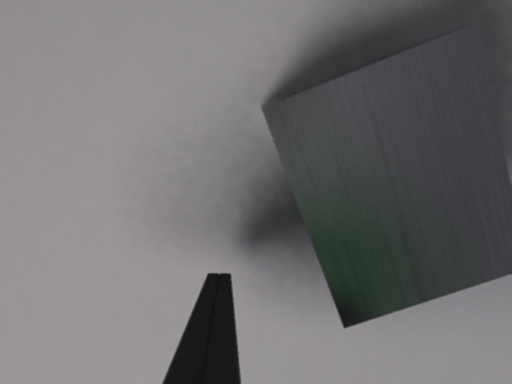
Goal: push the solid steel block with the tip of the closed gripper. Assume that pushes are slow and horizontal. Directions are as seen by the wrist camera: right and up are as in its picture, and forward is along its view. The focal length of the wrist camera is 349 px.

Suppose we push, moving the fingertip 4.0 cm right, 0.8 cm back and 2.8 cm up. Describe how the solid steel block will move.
It slides along with almost no turn.

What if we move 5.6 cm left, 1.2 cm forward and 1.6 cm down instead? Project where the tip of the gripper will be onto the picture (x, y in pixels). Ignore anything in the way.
(61, 320)

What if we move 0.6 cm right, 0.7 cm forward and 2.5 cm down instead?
(239, 350)

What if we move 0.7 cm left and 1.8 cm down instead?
(197, 341)

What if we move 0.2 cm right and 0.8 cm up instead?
(228, 258)

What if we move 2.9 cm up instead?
(220, 191)
